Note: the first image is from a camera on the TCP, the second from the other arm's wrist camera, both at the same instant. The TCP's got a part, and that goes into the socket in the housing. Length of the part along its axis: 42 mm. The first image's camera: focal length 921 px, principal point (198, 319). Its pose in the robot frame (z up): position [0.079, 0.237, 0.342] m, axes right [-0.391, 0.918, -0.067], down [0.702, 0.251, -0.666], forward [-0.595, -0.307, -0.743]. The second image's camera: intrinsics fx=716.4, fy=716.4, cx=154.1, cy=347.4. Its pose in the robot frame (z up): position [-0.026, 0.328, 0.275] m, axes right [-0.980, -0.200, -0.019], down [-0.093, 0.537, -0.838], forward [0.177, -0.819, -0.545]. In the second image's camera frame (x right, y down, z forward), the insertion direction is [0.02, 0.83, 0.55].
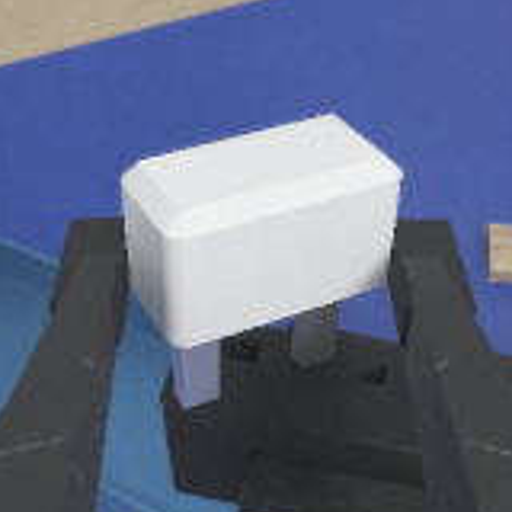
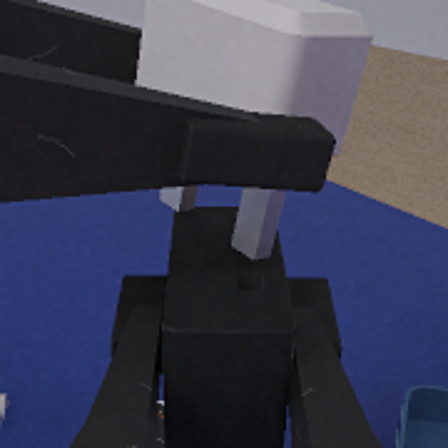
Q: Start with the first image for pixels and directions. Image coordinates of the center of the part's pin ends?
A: (256, 377)
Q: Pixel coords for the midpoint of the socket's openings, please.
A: (302, 360)
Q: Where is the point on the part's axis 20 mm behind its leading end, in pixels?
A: (258, 283)
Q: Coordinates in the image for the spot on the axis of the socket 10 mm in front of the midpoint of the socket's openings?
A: (303, 321)
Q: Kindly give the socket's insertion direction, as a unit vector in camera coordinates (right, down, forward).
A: [0.06, 0.66, 0.75]
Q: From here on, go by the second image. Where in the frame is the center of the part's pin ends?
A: (211, 228)
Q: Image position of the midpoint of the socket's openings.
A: (247, 252)
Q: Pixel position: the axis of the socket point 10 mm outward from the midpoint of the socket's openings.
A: (250, 201)
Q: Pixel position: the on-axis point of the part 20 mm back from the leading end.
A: (231, 125)
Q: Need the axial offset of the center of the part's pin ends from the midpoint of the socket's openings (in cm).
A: 0.17
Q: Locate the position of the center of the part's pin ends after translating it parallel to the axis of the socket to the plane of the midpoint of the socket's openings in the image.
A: (211, 236)
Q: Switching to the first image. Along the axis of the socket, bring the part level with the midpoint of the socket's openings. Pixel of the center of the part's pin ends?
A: (256, 383)
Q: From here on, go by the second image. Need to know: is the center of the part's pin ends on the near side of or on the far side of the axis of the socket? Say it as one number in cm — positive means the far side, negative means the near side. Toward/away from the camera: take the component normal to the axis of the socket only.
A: 0.63
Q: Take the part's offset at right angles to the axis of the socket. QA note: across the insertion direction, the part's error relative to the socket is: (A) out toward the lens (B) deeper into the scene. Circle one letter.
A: B
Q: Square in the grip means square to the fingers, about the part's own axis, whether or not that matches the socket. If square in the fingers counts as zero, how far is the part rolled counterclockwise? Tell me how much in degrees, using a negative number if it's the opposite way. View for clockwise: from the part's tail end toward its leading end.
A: 27
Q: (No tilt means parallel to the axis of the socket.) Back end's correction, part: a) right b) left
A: b
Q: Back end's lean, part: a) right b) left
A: a
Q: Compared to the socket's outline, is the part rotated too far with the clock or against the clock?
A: against
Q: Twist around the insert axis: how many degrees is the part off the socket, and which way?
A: 40°, counterclockwise
